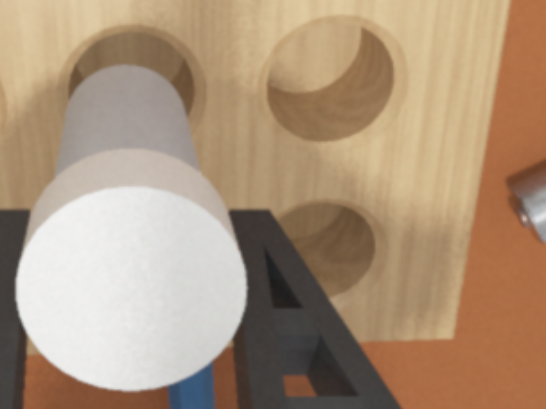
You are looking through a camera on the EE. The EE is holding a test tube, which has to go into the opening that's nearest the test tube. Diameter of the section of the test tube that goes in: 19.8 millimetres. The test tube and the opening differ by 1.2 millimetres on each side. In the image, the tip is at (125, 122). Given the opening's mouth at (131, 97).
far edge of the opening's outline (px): (133, 154)
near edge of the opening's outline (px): (129, 35)
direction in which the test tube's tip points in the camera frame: [0.00, -0.39, 0.92]
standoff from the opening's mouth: 10 mm
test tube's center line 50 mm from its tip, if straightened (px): (131, 297)
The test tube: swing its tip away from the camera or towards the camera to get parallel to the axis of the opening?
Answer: towards
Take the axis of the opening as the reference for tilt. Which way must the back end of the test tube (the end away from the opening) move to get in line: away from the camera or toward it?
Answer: Away from the camera
